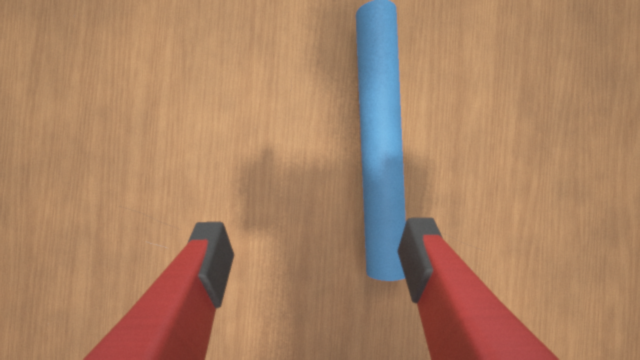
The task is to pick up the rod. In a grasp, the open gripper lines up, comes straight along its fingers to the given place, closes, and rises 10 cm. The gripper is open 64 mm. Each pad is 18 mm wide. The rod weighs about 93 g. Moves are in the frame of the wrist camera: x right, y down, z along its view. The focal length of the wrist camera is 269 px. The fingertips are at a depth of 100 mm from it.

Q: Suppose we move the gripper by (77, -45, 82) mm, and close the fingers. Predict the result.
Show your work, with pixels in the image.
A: Open fingertips: (383, 145) and (477, 144)
Their height above the table: 14 mm
Way in: a finger hits the rod at (387, 178).
Answer: A finger hits the rod on the way in.
